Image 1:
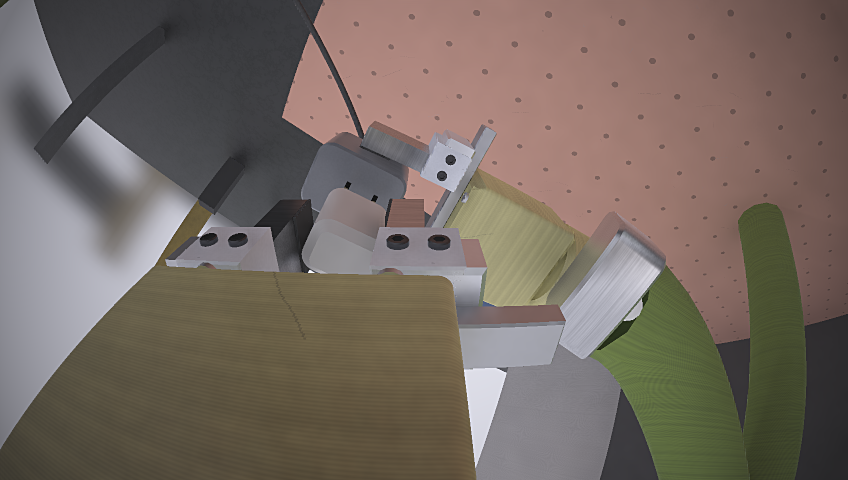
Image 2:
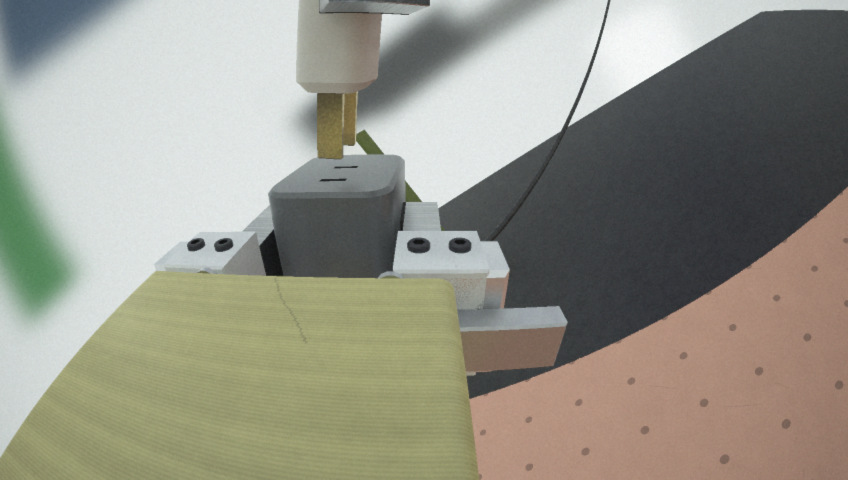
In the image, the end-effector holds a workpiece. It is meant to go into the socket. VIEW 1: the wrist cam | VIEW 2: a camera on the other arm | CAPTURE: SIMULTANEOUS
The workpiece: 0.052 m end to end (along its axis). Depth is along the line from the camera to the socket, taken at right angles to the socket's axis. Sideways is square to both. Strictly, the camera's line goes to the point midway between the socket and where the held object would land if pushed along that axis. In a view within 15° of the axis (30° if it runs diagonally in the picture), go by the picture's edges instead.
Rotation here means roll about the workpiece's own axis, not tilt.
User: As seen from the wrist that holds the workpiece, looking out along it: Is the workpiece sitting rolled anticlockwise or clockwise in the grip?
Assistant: Clockwise
